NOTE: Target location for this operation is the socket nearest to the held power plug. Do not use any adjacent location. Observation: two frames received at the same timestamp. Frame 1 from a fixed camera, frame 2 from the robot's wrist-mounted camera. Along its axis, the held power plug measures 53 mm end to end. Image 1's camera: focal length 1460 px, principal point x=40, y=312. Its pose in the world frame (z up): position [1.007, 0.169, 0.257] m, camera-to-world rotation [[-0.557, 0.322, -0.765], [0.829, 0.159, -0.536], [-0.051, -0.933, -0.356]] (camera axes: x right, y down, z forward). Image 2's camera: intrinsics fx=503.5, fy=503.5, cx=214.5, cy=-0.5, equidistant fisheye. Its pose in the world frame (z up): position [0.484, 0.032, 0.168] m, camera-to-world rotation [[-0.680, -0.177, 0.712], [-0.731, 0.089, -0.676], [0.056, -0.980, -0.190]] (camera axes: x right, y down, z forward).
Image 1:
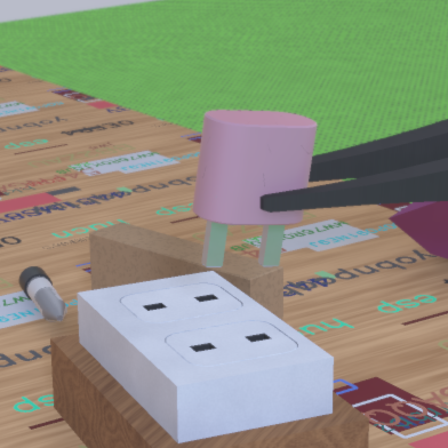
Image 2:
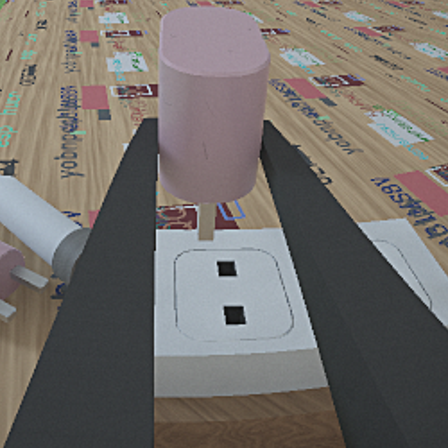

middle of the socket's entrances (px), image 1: x=230, y=342
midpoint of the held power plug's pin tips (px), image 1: x=240, y=265
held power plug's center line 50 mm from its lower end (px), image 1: x=259, y=125
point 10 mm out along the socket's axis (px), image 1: x=230, y=316
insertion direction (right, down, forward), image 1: [0.05, 0.93, 0.36]
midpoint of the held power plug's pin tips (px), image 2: x=202, y=206
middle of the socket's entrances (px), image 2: x=230, y=290
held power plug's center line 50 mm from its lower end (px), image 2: x=211, y=45
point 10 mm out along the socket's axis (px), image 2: x=232, y=268
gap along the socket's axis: 33 mm
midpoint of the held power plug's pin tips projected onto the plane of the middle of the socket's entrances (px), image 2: x=197, y=289
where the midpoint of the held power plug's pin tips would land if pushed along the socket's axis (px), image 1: x=240, y=352
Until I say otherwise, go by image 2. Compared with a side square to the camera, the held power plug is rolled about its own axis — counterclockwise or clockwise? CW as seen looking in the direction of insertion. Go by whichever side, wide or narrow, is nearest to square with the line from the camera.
counterclockwise
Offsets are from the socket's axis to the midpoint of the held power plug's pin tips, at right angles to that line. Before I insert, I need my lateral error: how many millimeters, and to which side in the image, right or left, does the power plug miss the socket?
10 mm, left
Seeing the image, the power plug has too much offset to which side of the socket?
The left
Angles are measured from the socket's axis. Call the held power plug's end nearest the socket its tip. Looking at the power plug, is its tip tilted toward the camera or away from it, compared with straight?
away
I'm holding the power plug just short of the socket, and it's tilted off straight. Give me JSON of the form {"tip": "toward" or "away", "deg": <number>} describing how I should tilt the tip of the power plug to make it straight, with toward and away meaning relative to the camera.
{"tip": "toward", "deg": 8.2}
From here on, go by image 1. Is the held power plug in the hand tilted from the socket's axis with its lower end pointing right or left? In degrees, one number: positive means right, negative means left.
-7.7
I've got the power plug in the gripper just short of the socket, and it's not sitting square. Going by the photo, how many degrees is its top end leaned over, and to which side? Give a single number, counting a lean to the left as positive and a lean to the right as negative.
-7.7°
